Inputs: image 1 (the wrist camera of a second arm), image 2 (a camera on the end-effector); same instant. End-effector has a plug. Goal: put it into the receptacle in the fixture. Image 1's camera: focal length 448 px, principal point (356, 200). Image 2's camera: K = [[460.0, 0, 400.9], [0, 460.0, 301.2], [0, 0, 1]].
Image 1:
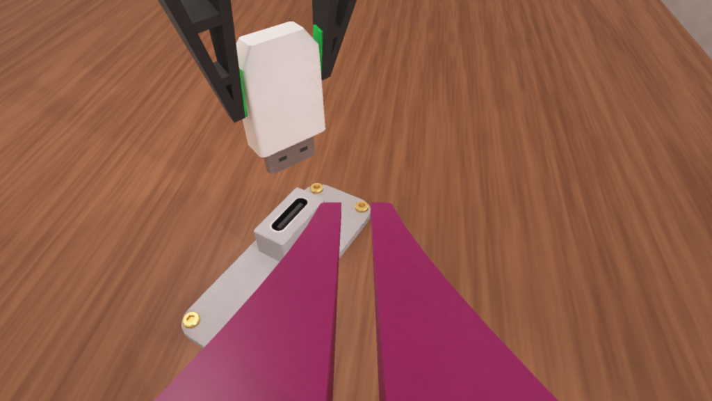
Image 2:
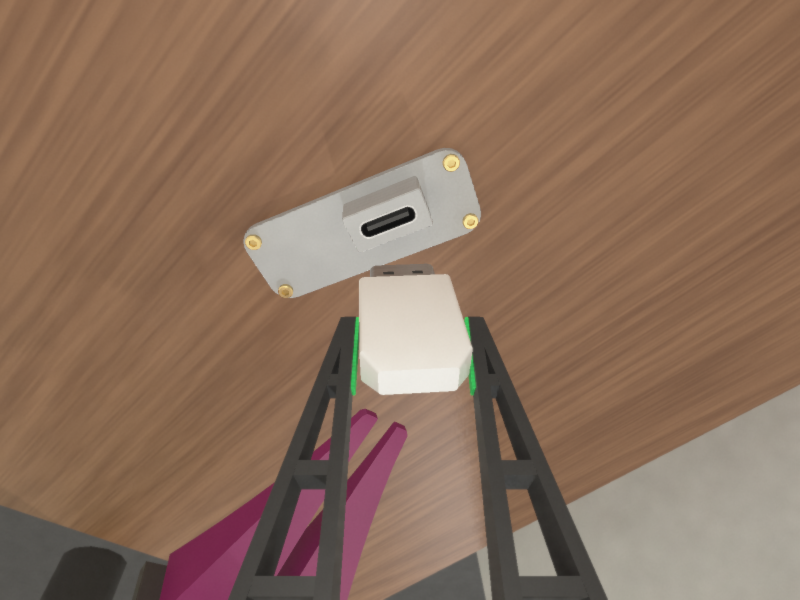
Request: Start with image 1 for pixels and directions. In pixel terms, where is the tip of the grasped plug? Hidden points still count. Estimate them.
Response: (291, 161)

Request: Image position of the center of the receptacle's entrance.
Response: (289, 213)

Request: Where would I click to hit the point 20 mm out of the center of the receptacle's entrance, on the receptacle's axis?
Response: (283, 180)

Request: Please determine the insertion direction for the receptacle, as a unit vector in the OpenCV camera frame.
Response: [0.02, 0.71, 0.70]

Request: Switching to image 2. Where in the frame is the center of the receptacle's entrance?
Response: (388, 222)

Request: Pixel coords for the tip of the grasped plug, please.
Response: (401, 271)

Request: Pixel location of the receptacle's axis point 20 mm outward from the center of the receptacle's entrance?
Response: (390, 247)

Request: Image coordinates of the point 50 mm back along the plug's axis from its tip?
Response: (418, 378)

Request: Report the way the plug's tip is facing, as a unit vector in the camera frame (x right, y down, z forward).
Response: [-0.08, -0.57, 0.82]

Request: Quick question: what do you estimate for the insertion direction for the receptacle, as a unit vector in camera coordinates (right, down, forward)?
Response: [-0.07, -0.57, 0.82]

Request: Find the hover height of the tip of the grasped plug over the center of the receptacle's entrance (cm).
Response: 3.05 cm

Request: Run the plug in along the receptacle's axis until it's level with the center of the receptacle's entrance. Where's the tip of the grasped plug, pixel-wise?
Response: (396, 230)

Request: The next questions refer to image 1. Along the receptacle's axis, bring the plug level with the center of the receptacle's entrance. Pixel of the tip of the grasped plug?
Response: (300, 215)

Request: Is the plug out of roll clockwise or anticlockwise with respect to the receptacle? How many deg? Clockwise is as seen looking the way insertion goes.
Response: clockwise, 22°

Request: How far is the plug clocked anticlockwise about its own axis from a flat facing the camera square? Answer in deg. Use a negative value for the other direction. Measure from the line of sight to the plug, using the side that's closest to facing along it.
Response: 26

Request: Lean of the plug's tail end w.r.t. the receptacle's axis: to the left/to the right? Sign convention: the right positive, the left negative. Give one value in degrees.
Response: 0

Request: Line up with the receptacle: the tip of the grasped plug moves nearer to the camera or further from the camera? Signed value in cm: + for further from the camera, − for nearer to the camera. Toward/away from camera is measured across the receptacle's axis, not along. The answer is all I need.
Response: 0.18

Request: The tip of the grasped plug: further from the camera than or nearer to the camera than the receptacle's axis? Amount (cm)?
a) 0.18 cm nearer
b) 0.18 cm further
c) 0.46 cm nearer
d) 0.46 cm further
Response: a

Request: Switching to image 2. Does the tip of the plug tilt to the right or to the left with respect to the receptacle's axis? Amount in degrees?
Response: left, 1°

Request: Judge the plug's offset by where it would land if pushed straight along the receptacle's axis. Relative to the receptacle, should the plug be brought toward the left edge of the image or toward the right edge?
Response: It should be brought toward the left edge.

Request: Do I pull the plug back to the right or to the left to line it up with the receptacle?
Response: left

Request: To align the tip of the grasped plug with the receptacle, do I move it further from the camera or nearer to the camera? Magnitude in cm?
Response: nearer, 0.37 cm

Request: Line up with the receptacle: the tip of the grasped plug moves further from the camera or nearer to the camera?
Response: nearer
